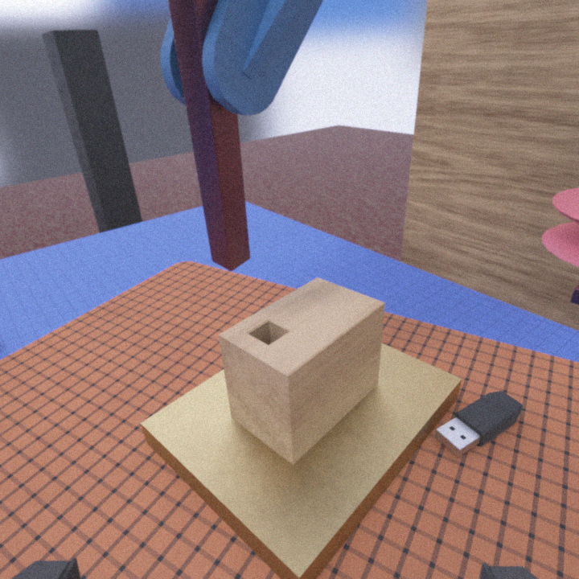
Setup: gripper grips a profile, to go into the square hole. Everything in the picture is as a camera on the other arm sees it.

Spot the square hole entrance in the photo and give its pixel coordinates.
(268, 331)
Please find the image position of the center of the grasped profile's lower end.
(231, 259)
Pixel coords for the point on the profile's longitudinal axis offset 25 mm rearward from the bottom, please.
(222, 194)
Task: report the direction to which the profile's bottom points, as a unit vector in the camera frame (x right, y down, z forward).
[0.01, 0.74, 0.67]
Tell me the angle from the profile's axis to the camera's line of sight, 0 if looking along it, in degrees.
53°
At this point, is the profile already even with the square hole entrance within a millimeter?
no
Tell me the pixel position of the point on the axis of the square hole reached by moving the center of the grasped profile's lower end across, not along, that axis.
(263, 272)
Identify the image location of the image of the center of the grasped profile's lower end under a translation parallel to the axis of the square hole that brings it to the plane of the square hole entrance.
(238, 315)
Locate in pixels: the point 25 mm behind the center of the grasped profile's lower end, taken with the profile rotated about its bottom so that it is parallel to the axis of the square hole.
(222, 188)
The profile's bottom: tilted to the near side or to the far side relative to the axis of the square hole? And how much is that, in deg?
far side, 12°
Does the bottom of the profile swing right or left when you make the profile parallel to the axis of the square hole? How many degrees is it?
0°
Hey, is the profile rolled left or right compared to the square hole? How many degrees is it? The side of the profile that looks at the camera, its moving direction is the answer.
right, 4°
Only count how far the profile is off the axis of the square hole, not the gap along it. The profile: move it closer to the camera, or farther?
Closer
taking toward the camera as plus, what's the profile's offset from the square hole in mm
-12.4 mm
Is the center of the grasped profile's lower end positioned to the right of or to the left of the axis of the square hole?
left
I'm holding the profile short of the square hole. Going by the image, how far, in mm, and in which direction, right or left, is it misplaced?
10.5 mm, left
